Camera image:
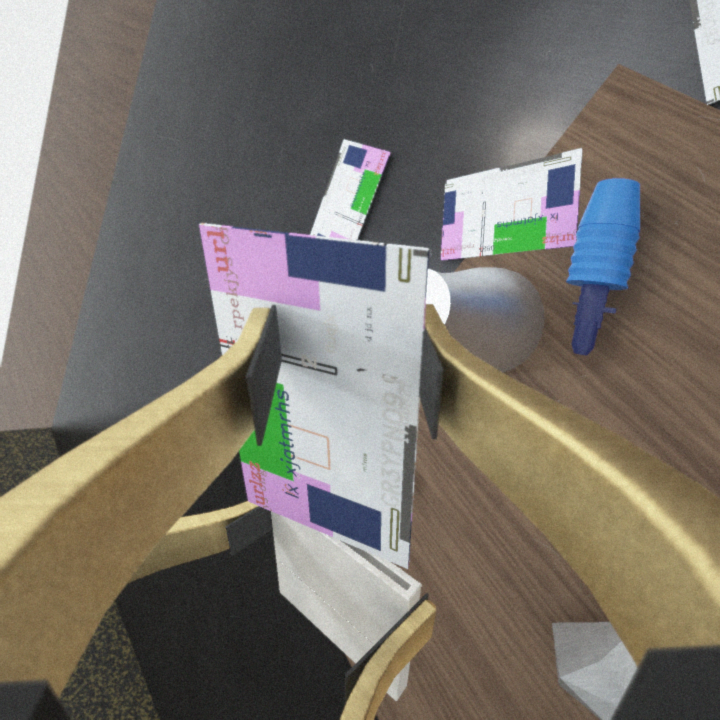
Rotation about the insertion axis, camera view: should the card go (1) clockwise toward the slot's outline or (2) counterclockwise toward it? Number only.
1
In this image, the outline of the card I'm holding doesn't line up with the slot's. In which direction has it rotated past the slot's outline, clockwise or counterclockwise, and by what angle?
Counterclockwise, 13°.
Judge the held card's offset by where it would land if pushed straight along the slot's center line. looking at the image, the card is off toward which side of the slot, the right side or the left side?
the left side
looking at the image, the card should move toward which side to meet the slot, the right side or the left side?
the right side
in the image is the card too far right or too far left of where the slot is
too far left
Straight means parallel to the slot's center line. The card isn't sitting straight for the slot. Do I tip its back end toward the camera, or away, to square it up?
Toward
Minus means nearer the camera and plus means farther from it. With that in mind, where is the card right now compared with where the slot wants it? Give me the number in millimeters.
-6.2 mm
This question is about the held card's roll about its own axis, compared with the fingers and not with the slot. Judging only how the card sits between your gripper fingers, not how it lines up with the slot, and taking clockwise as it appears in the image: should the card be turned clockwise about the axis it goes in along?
No
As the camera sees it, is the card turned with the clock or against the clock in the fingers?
with
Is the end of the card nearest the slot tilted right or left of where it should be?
right
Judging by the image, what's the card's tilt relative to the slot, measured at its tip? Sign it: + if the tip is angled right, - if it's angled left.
2°
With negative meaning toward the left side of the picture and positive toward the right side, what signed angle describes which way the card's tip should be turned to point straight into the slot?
-2°
